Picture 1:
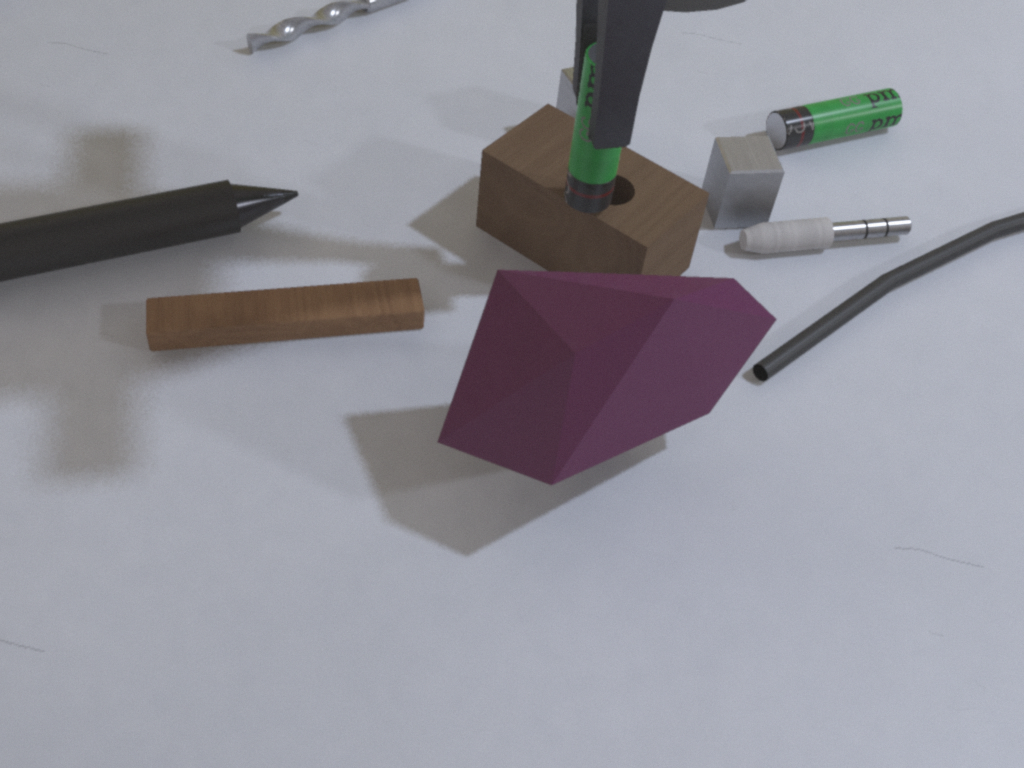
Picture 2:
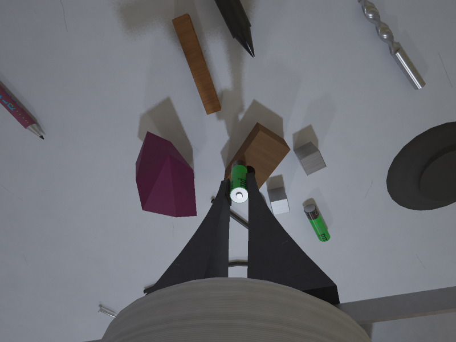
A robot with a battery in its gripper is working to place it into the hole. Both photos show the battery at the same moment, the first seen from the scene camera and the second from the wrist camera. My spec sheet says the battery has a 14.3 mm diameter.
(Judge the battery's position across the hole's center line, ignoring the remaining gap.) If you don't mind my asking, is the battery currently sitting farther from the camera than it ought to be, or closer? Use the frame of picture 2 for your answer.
closer
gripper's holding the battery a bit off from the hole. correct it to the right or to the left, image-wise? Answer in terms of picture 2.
to the right
